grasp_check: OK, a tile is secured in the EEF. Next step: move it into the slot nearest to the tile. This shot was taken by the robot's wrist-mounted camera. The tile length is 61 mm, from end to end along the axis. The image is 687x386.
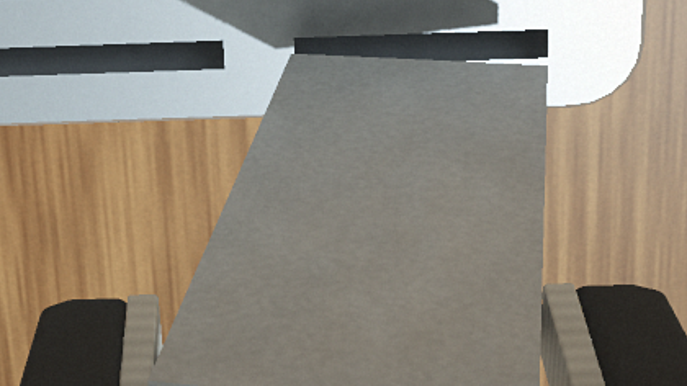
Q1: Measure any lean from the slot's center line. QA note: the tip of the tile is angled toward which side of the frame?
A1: Right
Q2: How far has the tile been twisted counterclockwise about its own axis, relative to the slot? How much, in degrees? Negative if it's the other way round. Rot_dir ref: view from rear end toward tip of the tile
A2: 0
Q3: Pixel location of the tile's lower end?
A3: (417, 69)
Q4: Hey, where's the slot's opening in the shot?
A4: (421, 48)
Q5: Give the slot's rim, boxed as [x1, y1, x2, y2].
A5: [293, 28, 549, 66]
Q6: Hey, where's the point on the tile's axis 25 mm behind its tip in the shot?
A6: (392, 177)
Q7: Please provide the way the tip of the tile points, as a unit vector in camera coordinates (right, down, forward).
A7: [0.23, -0.32, 0.92]
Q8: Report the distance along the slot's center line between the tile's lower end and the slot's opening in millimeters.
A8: 7 mm
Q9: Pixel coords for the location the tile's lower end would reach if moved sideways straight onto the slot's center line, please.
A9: (427, 72)
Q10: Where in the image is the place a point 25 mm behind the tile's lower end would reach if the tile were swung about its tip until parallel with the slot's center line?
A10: (447, 180)
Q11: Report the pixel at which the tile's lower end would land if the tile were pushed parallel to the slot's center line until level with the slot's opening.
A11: (410, 45)
